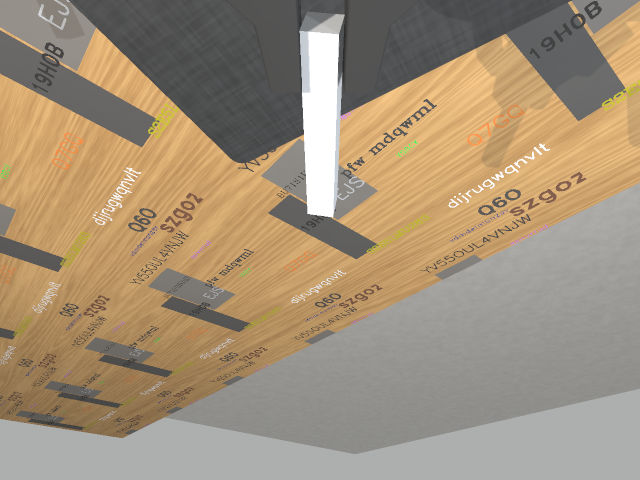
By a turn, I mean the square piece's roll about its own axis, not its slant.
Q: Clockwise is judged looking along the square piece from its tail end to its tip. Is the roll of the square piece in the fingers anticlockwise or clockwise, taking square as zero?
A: clockwise
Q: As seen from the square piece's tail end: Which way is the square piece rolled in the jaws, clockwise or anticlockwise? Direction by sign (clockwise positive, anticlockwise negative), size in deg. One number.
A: 10
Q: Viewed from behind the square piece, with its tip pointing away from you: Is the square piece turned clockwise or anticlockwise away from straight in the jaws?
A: clockwise
